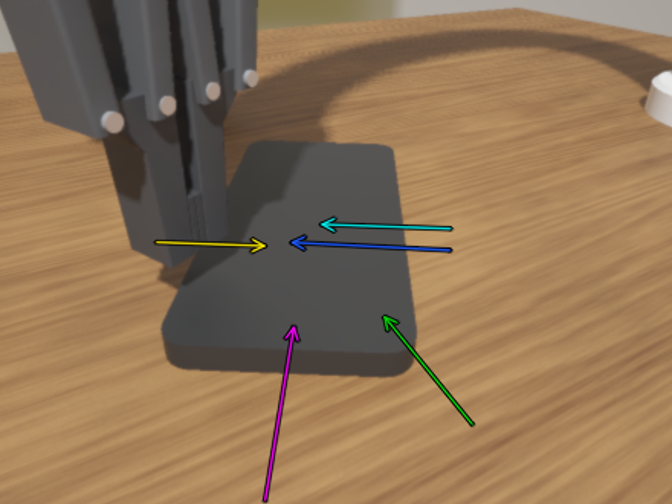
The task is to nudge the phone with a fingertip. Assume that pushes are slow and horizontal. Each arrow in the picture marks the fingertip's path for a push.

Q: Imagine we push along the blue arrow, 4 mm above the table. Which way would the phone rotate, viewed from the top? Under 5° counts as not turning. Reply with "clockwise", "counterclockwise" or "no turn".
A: clockwise
